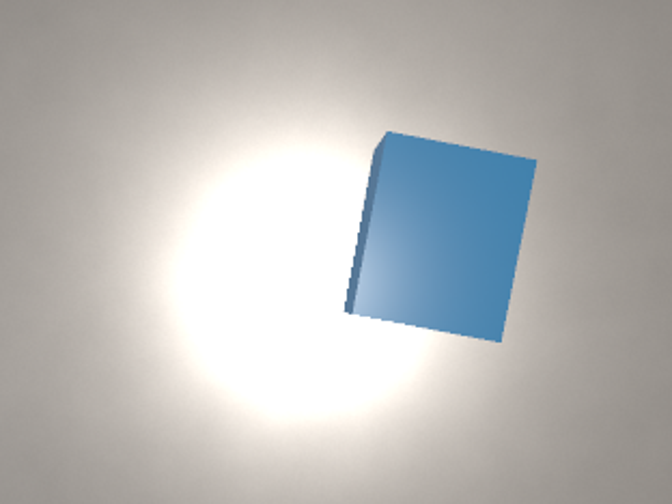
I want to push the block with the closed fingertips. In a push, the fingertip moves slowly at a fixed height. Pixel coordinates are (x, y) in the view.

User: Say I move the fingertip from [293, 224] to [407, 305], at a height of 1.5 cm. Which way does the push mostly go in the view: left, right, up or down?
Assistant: right

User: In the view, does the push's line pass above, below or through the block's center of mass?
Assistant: Below it

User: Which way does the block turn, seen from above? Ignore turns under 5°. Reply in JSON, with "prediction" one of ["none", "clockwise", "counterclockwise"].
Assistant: {"prediction": "counterclockwise"}
